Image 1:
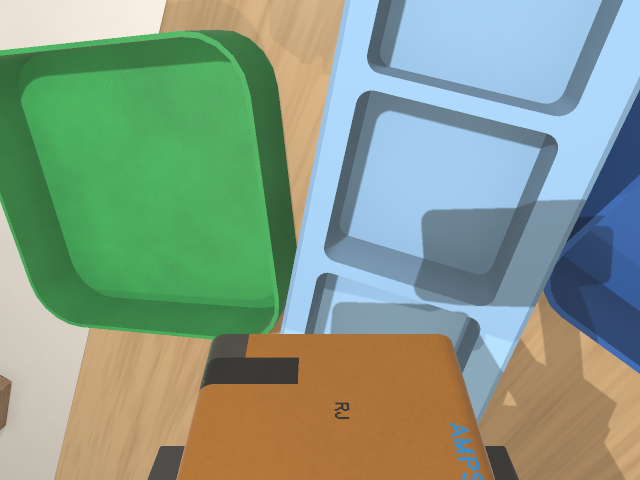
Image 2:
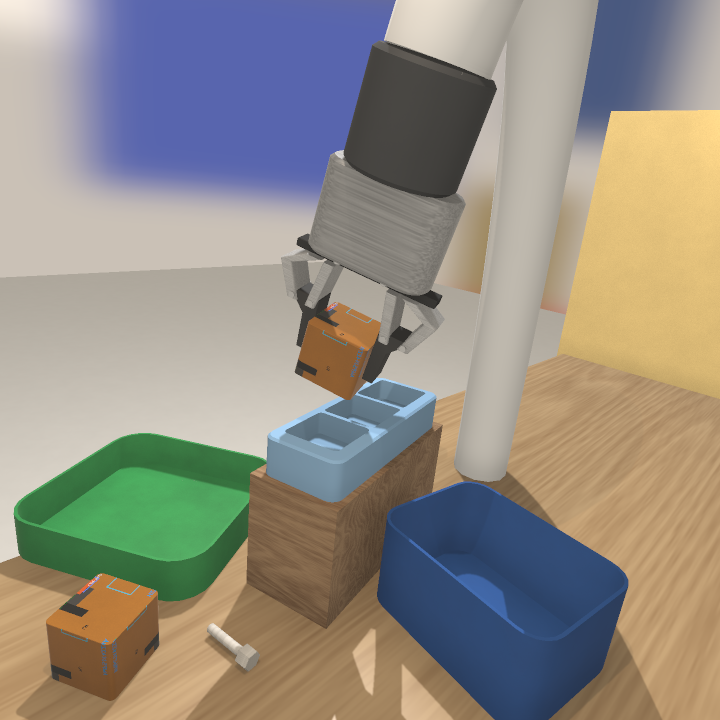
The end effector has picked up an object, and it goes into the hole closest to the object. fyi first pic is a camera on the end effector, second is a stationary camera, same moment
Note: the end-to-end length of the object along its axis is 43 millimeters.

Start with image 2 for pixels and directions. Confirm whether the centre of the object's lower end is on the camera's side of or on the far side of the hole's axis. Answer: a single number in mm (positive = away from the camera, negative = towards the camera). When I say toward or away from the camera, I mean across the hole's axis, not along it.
16
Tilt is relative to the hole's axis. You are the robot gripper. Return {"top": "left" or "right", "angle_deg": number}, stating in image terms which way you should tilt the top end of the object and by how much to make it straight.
{"top": "left", "angle_deg": 11}
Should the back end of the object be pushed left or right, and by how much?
Left, 11°
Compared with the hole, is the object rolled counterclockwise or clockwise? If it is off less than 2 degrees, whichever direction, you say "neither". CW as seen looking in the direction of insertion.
counterclockwise
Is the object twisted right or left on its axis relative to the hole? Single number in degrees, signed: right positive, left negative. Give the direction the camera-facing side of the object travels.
10
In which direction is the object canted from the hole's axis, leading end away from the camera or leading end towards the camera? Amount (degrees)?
15 degrees away
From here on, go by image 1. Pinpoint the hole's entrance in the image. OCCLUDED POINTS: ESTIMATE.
[378, 359]
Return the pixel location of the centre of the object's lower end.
[330, 411]
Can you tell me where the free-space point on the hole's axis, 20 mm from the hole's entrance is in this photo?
[366, 406]
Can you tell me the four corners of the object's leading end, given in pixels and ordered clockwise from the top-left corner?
[208, 333], [455, 333], [425, 472], [233, 472]
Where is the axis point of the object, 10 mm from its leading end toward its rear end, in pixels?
[331, 454]
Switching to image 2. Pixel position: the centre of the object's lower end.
[334, 373]
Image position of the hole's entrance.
[327, 430]
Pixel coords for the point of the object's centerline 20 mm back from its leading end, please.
[341, 351]
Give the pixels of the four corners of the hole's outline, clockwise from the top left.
[282, 431], [320, 411], [371, 429], [336, 452]
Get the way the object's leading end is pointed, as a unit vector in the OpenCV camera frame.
[-0.29, 0.80, 0.53]
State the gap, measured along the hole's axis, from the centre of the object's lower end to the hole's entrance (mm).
40
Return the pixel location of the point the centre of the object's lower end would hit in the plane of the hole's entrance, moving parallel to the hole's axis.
[330, 421]
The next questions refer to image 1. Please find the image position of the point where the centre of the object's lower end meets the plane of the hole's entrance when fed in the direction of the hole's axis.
[365, 313]
